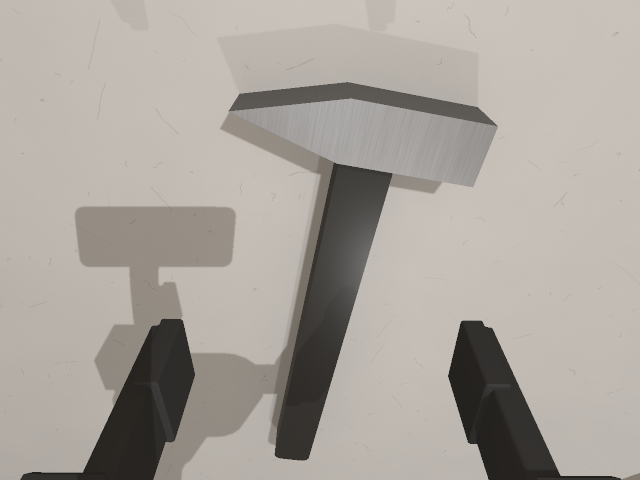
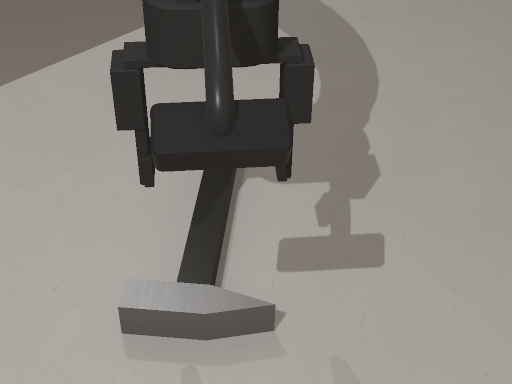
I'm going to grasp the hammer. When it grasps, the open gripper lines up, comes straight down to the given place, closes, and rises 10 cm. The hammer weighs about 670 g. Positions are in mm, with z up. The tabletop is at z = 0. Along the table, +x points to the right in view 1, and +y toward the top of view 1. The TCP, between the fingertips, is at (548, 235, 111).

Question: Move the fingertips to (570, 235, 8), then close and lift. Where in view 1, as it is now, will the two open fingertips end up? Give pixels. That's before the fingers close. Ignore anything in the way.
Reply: (281, 201) and (445, 202)

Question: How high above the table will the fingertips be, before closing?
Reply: 8 mm

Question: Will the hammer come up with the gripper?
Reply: Yes

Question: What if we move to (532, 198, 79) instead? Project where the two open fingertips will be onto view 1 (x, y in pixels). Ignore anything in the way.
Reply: (184, 353) and (382, 354)

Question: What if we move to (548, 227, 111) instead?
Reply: (193, 364) and (449, 365)
